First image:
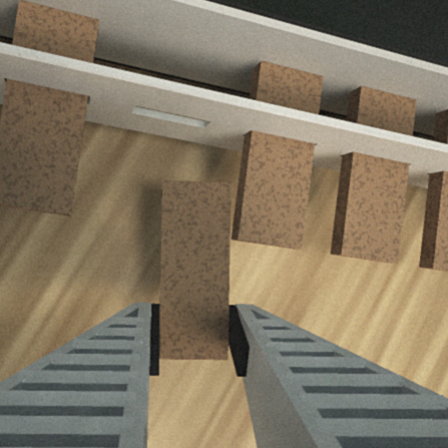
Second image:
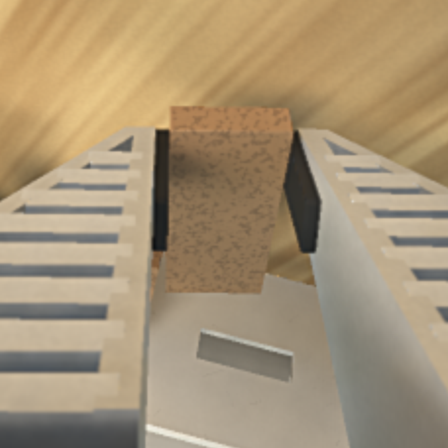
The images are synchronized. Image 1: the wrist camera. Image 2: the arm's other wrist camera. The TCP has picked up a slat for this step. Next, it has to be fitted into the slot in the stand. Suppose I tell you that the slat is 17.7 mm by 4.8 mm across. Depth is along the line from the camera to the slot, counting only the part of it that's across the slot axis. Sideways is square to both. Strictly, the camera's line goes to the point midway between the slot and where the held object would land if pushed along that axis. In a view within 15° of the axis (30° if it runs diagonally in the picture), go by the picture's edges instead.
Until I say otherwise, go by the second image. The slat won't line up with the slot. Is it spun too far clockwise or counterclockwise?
It's spun 11° too far counterclockwise.
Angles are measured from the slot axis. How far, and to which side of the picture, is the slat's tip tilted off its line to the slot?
7° to the right
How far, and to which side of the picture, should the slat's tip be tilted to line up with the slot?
7° to the left
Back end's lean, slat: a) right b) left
b
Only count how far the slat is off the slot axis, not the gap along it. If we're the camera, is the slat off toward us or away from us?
away from us
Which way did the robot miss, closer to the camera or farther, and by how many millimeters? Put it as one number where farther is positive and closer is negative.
+2.9 mm
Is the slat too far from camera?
Yes
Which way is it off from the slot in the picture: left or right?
Left
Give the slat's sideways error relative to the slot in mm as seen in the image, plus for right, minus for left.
-11.0 mm
